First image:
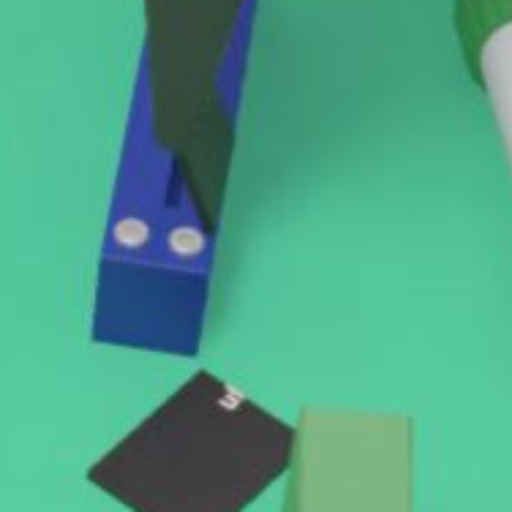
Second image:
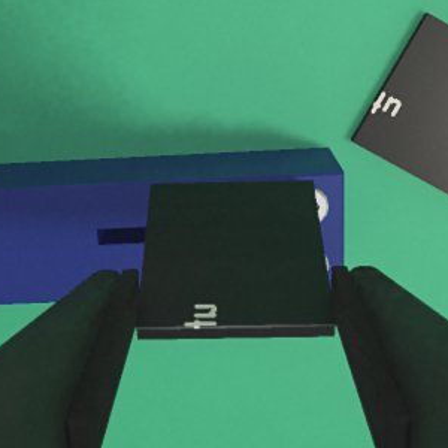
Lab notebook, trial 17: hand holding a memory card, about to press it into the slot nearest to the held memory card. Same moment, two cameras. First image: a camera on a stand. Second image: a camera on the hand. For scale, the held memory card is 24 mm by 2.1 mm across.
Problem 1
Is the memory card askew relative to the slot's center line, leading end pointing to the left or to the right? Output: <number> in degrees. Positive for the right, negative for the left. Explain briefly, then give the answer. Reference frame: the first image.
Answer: Leading end at (220, 185)
10 mm back along its center line: (205, 144)
If it were straight, that would be at (226, 145)
The difference has a component of 21.0 px to the left
At about 5.84 px/mm, that's 21.0 / 5.84 = 3.6 mm
Its rear end leans asin(3.6 / 10) = 21° that way, so its leading end points to the right
Answer: 21
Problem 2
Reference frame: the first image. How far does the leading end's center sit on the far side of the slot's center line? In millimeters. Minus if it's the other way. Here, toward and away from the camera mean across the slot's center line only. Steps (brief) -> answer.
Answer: The first image: leading end at (220, 185), slot at (180, 157)
The second image: leading end at (231, 186), slot at (174, 234)
Let g be the gap along the axis, d the offset away from the first image's camera, and s the offset to the right in the first image
s ≈ 7.6 mm
In the first image it looks -3.9 mm out along the axis: 0.71 g + 0.71 d - 0.01 s = -3.9
In the second image it looks 6.7 mm across the axis (right is positive): -0.95 d - 0.3 s = 6.7
Solving: g = 4.1 mm, d = -9.5 mm
Answer: -9.5
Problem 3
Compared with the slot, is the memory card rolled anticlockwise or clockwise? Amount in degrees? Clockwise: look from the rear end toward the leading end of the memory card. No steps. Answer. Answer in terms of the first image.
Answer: Clockwise, 2°
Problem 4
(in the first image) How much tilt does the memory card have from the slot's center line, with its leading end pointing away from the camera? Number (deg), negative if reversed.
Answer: -1
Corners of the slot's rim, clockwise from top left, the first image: (182, 109), (196, 111), (178, 207), (164, 205)
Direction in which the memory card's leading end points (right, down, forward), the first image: [0.32, 0.69, 0.65]
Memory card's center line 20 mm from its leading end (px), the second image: (233, 271)
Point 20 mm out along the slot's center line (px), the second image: (165, 273)
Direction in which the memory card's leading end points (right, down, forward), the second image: [0.02, -0.65, 0.76]
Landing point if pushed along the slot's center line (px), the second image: (231, 181)
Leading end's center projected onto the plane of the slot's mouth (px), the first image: (218, 201)
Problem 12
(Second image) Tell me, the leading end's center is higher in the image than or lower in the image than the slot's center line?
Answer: Higher
